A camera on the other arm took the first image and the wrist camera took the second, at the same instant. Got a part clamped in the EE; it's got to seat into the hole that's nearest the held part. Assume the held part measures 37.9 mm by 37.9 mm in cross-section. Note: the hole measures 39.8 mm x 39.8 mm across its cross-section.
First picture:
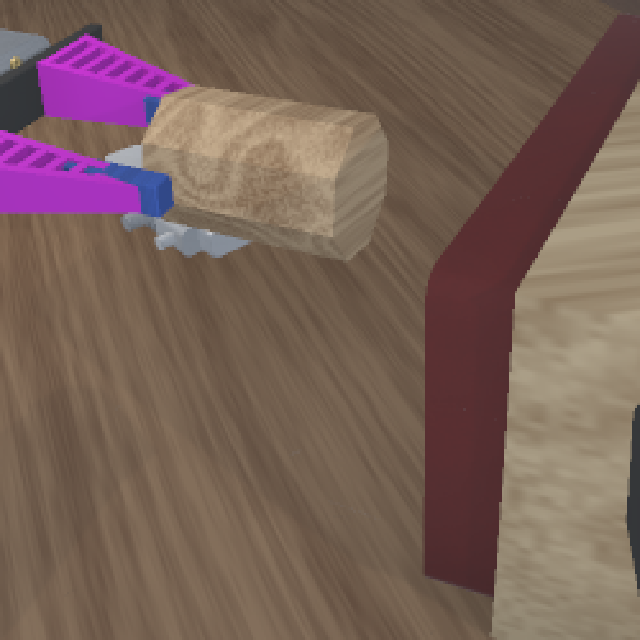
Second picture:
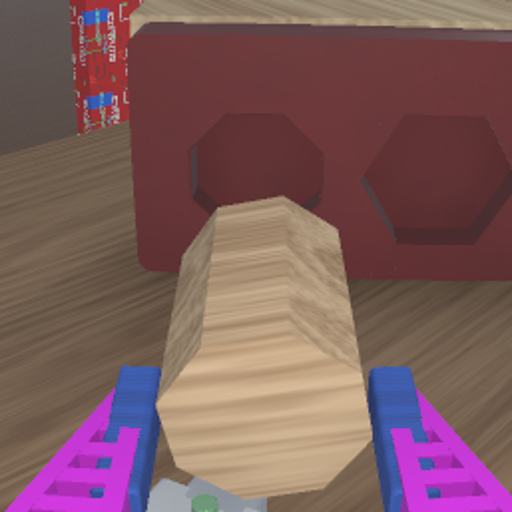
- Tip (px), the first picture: (361, 187)
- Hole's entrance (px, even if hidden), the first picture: (575, 217)
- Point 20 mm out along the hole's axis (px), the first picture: (502, 203)
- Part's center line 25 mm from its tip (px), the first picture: (279, 172)
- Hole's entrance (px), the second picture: (255, 177)
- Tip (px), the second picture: (265, 270)
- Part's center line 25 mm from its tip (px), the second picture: (265, 326)
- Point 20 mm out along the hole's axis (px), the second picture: (249, 205)
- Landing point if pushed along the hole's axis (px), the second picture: (279, 178)
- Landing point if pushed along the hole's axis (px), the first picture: (567, 230)
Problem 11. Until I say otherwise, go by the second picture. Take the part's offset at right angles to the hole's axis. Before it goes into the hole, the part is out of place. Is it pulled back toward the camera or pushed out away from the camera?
Pulled back
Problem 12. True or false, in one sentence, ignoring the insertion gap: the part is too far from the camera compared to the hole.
False, it is not too far from the camera.
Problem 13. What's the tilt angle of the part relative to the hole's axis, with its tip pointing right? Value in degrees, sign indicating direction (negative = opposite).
-4
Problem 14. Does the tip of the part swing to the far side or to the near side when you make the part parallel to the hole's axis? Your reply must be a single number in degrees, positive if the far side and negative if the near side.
-1
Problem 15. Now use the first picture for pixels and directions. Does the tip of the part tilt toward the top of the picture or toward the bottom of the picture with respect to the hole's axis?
Up
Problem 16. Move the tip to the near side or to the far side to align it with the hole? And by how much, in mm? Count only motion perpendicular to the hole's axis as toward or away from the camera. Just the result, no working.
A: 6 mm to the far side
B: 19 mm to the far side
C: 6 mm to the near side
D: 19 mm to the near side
A
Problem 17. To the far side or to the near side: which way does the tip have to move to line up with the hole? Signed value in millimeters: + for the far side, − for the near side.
6
